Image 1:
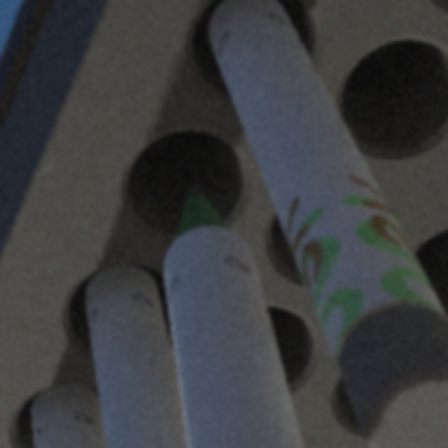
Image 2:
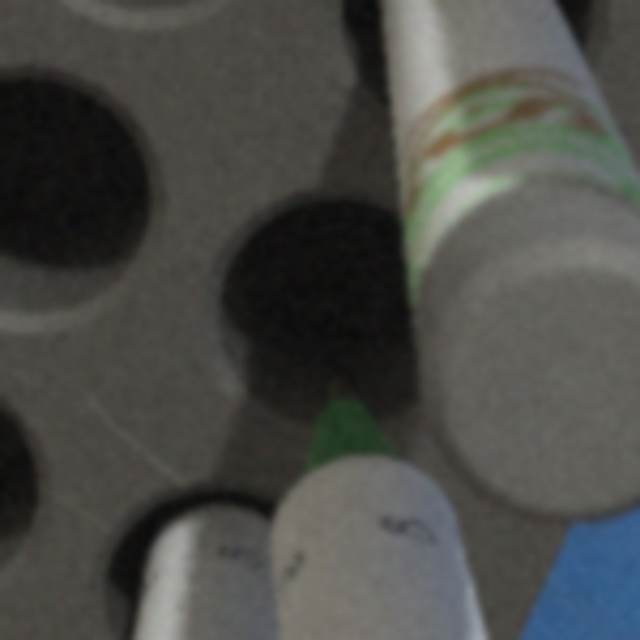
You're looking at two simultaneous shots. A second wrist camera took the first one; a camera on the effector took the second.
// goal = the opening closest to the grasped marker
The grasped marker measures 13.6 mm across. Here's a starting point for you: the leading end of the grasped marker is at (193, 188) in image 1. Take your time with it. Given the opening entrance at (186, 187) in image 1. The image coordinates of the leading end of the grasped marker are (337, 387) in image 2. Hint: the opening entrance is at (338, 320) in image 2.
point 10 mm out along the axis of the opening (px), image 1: (194, 215)
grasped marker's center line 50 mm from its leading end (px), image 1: (222, 332)
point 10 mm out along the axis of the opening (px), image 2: (338, 354)
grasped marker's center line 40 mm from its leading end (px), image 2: (375, 606)
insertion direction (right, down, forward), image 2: [0.06, -0.30, 0.95]
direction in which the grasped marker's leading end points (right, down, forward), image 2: [-0.01, -0.38, 0.93]
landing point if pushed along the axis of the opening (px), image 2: (337, 361)
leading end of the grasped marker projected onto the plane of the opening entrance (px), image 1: (187, 168)

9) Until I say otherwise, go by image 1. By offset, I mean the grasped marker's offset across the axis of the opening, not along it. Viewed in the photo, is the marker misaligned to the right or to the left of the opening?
Right

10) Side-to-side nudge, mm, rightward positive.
-1 mm

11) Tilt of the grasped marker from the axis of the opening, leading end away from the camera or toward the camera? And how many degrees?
away, 6°

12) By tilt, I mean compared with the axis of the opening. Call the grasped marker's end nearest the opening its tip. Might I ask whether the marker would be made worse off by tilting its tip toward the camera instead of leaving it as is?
No

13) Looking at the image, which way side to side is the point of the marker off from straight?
Right

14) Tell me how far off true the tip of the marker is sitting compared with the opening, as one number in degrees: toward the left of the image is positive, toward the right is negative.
-2°

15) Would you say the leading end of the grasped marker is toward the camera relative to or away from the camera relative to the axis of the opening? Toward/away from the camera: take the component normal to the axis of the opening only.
toward

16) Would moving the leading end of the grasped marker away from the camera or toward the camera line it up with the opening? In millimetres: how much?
away, 4 mm

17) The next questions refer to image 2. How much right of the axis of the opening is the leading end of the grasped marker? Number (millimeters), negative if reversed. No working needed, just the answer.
0
